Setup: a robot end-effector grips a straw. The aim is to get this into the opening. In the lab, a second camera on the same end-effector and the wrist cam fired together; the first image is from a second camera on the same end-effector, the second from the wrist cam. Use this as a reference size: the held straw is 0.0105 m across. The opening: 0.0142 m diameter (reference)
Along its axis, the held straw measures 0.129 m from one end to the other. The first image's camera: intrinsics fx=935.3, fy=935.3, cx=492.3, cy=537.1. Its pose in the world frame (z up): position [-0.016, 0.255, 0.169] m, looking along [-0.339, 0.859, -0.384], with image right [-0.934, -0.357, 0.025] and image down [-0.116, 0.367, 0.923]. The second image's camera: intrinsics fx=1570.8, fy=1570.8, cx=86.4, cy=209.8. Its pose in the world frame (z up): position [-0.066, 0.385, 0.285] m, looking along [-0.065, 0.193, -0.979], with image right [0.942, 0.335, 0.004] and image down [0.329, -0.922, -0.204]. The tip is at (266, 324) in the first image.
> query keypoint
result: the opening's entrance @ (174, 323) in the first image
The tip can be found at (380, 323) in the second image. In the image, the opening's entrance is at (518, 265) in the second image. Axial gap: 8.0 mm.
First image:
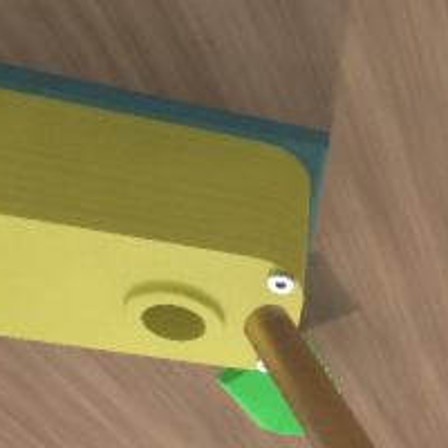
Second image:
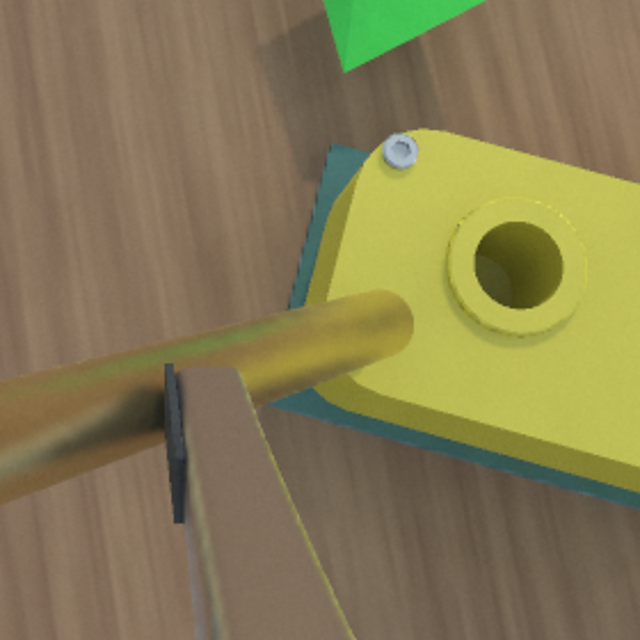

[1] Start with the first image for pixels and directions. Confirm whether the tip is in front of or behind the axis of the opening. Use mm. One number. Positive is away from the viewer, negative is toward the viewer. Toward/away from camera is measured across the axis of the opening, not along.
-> -17.0

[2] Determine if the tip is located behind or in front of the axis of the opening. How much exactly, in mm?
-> 17.0 mm in front

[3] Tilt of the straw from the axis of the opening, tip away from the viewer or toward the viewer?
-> Away

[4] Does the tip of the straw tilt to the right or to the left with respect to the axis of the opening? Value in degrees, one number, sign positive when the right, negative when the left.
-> -23

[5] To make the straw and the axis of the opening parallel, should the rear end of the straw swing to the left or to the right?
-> Left
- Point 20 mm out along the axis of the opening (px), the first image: (164, 398)
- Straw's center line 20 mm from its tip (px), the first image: (302, 381)
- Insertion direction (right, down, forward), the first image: [-0.02, -0.92, 0.38]
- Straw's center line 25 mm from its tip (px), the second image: (326, 340)
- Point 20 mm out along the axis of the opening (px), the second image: (555, 241)
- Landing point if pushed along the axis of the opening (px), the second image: (370, 330)
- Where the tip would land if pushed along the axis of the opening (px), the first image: (269, 294)

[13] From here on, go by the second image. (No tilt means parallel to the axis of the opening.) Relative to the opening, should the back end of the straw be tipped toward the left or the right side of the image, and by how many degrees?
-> Toward the right side, 28 degrees

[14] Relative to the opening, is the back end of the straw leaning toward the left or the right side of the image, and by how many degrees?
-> Toward the left side, 28 degrees
